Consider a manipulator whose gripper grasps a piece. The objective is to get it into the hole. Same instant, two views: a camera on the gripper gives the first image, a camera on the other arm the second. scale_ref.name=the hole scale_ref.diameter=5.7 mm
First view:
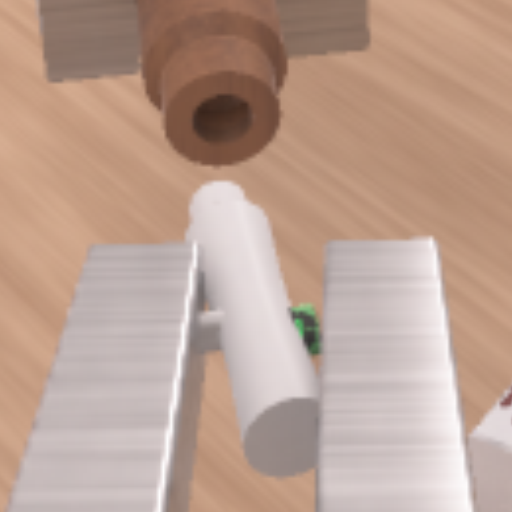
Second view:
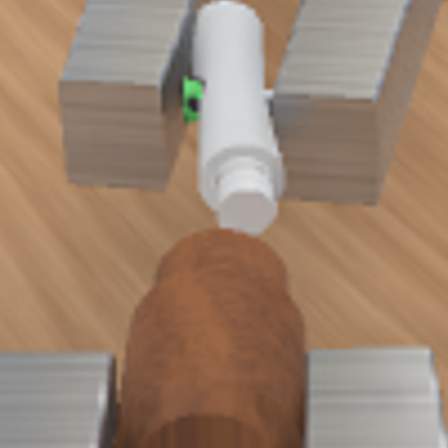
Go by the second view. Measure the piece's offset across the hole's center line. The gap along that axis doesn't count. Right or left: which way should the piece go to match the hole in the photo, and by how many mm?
Left, 1.6 mm

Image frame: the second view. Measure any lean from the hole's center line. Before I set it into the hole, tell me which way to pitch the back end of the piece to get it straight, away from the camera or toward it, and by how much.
Away from the camera by 2.8°

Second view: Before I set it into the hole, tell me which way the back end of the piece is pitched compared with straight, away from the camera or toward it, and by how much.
Toward the camera by 2.8°

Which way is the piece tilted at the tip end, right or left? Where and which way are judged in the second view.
Right

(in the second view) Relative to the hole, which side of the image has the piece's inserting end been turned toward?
Right

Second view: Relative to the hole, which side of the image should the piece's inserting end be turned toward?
Left
